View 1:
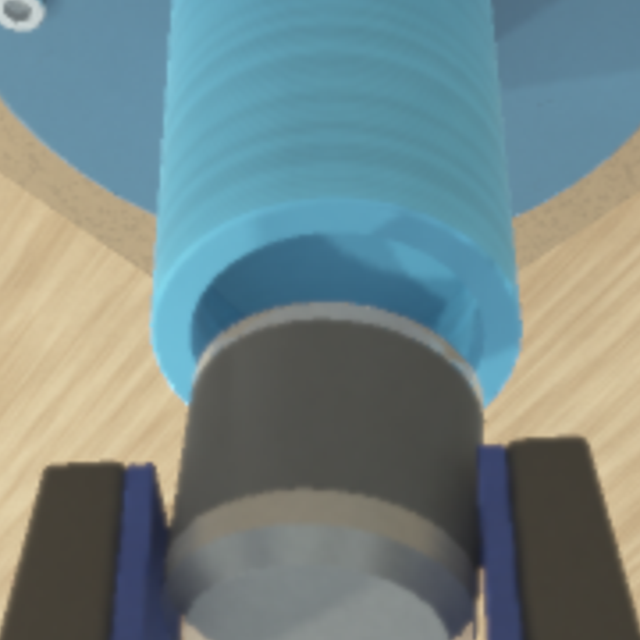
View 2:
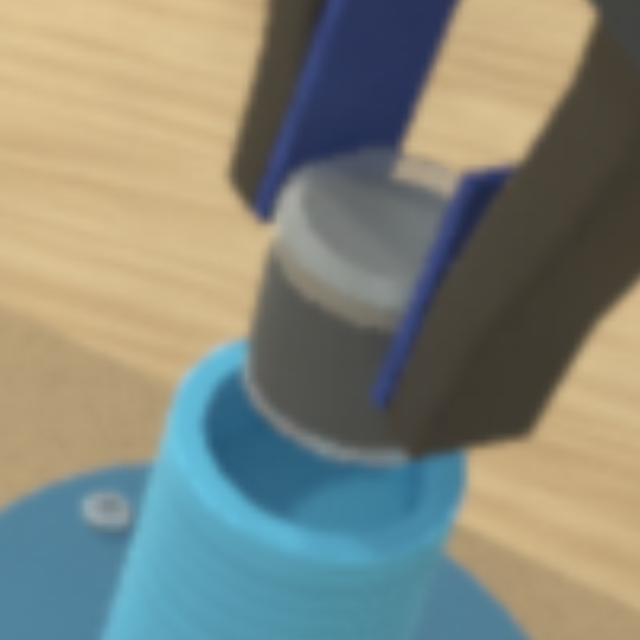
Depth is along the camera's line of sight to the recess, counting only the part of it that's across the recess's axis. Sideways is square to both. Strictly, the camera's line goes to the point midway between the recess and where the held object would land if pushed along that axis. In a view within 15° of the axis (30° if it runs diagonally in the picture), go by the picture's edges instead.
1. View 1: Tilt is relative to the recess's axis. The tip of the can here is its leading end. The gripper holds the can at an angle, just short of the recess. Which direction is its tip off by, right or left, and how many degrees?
Right, 4 degrees
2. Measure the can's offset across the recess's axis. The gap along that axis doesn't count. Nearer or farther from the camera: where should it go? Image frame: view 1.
farther
